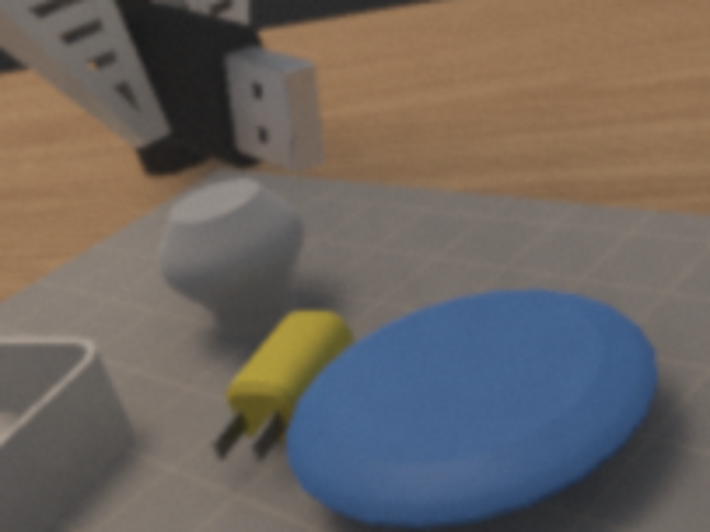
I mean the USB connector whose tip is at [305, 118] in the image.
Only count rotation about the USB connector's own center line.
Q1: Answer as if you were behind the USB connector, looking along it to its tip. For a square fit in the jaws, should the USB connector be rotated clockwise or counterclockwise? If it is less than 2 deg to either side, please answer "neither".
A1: Clockwise
